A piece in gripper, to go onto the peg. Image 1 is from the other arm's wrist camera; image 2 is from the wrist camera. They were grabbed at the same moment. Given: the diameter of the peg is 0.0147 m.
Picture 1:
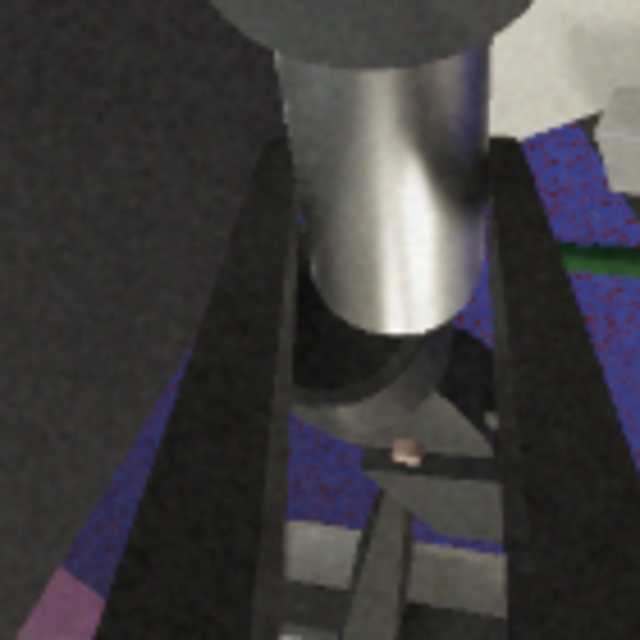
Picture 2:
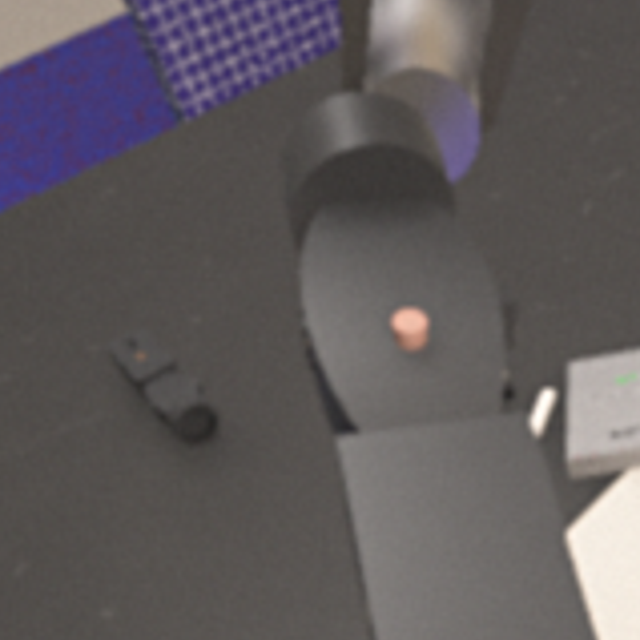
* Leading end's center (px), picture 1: x=330, y=307
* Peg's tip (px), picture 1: x=397, y=258
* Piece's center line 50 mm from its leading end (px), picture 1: x=445, y=438
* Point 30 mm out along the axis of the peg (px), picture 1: x=406, y=407
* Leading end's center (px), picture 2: x=362, y=168
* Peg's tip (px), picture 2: x=420, y=130
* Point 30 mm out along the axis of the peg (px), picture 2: x=415, y=252
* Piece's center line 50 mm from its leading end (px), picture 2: x=442, y=491
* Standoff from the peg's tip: 10.4 mm
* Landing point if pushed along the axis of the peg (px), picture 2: x=366, y=130
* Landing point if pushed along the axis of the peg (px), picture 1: x=321, y=247
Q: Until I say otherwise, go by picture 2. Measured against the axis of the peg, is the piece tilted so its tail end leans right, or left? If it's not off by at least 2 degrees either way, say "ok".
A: Right
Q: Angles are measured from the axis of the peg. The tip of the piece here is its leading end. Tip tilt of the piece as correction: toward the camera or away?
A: As correction, the tip should be tilted 10° away from the camera.
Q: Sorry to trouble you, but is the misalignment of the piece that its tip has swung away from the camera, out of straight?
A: No
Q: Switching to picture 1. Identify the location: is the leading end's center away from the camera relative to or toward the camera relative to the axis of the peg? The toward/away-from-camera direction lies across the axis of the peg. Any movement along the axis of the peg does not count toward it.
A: Away
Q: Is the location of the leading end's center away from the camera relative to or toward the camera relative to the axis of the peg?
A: Away
